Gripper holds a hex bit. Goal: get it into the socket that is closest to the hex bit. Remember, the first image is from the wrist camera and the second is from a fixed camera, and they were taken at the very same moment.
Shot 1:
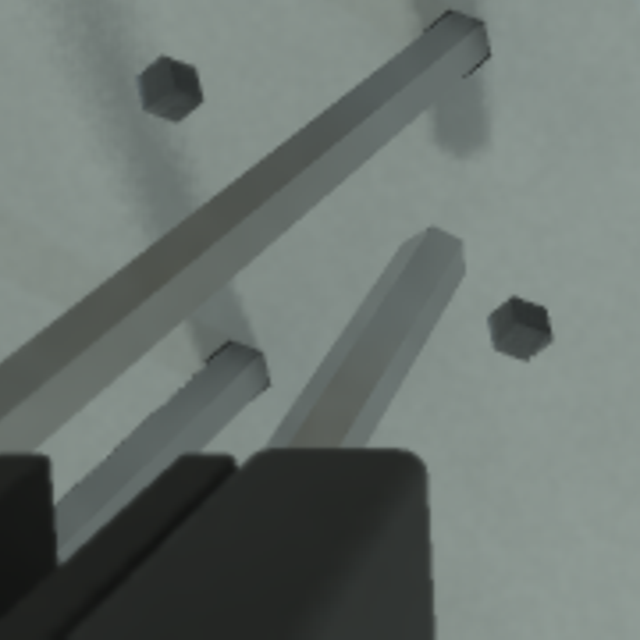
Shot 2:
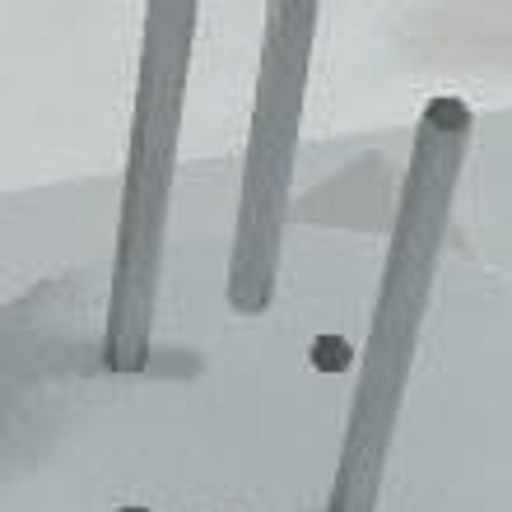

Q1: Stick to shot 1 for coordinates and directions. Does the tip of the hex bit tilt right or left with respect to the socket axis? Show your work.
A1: Tip at (434, 257)
20 mm back along its center line: (336, 414)
If it were straight, that would be at (279, 421)
The difference has a component of 55.5 px right
At about 24.22 px/mm, that's 55.5 / 24.22 = 2.3 mm
Its rear end leans asin(2.3 / 20) = 7° that way, so its tip points left
So: left
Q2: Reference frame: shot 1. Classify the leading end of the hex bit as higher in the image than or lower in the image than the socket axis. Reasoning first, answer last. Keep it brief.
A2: Tip at (434, 257), socket at (520, 329)
Gap along the axis ≈ 8.5 mm
Pushed straight in, it lands at (486, 202)
Its miss has a component of 126.8 px toward the top of the picture
Scale that way ≈ 18.2 px/mm
Offset = 126.8 / 18.2 = 7.0 mm
So: higher
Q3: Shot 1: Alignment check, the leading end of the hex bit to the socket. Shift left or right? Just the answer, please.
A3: right
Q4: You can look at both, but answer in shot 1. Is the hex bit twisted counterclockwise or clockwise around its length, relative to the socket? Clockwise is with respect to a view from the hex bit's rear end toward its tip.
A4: clockwise
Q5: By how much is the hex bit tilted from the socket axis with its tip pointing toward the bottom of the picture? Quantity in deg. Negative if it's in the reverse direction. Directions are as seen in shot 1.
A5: 1
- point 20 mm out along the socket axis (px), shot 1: (392, 491)
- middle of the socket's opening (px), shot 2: (331, 353)
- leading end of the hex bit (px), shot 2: (248, 300)
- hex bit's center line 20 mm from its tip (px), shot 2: (274, 127)
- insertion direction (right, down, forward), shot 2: [0.12, 0.51, 0.85]
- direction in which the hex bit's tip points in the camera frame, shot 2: [0.11, 0.61, 0.79]
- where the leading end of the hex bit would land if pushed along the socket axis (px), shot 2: (237, 357)
